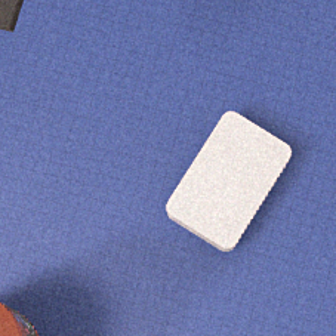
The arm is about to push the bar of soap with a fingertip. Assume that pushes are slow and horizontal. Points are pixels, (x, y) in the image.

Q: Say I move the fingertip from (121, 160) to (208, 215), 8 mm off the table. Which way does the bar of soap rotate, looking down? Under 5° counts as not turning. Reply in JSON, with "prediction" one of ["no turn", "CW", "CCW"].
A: {"prediction": "CCW"}
